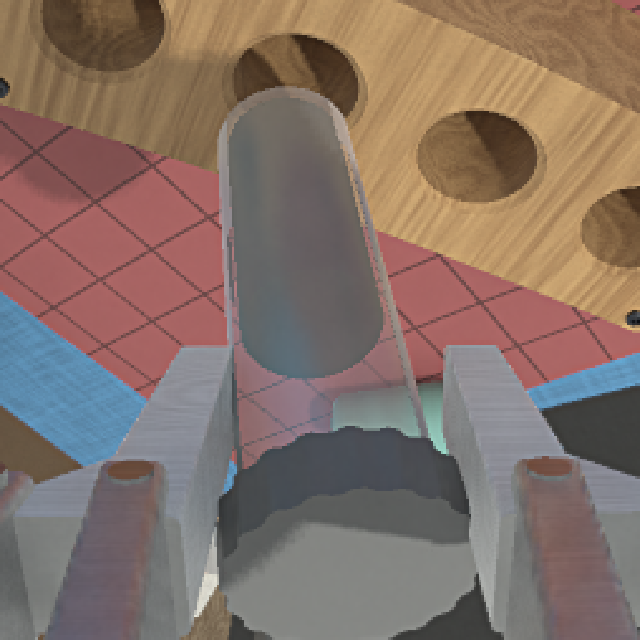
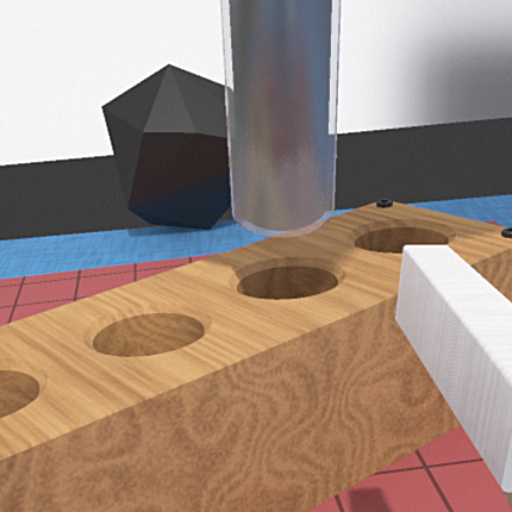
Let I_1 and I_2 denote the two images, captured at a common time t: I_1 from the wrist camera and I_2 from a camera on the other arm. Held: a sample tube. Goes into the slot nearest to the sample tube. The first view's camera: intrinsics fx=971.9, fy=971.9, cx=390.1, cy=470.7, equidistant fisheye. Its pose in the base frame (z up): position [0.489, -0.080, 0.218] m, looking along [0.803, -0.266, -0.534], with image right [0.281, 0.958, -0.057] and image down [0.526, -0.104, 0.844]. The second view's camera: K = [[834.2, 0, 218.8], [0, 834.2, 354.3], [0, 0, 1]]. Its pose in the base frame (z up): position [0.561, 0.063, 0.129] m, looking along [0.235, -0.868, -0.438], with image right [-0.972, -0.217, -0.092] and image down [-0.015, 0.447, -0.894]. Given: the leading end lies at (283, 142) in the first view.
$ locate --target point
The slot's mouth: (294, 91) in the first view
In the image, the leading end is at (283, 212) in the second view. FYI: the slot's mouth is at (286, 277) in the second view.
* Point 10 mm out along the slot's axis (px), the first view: (288, 119)
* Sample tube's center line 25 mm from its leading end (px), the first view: (293, 210)
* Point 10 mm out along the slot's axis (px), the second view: (284, 241)
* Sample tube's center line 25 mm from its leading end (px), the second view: (281, 120)
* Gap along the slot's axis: 0.0178 m
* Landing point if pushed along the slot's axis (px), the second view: (286, 277)
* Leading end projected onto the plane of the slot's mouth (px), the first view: (294, 91)
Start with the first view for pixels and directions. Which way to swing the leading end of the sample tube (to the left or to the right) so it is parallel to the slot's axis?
Right
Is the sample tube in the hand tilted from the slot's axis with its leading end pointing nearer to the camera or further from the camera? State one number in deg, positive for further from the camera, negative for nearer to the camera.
12
